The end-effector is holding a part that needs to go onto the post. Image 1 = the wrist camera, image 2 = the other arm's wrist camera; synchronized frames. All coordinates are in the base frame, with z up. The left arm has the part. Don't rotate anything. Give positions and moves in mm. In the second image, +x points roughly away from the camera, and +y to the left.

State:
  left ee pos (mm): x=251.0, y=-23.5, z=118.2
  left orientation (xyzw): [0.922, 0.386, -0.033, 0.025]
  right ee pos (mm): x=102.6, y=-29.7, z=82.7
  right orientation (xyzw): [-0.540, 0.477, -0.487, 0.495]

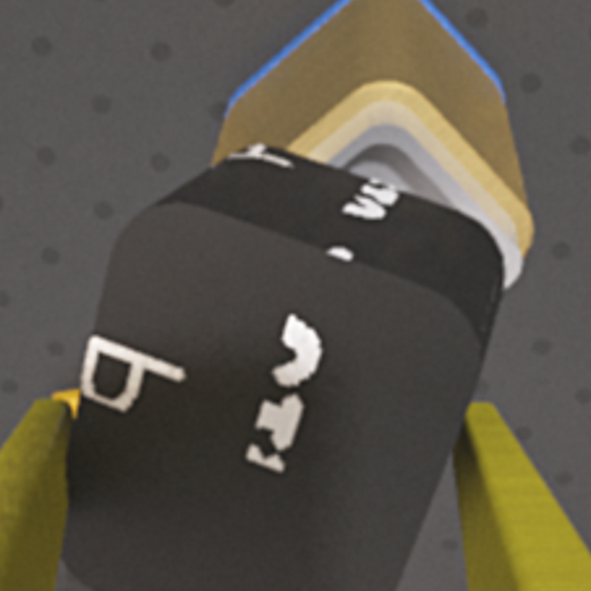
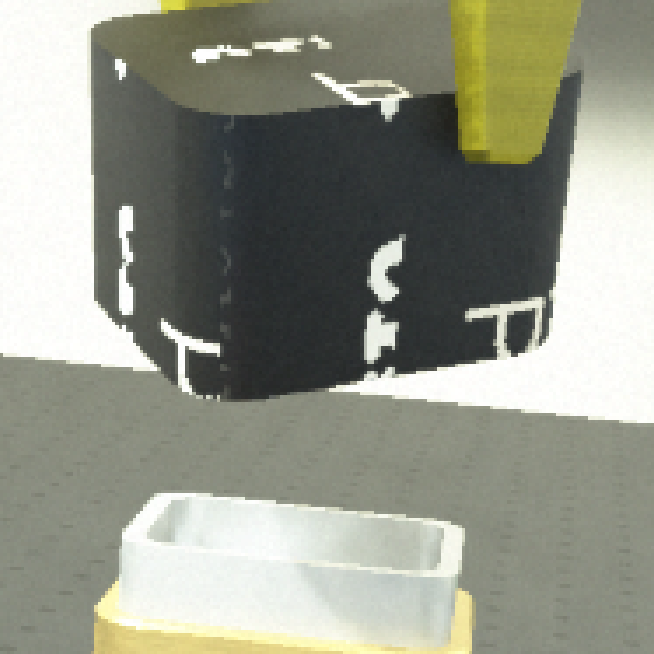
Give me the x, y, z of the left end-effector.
x=251.0, y=-23.5, z=118.2
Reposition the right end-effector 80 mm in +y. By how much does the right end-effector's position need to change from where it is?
x=0.0, y=80.0, z=0.0
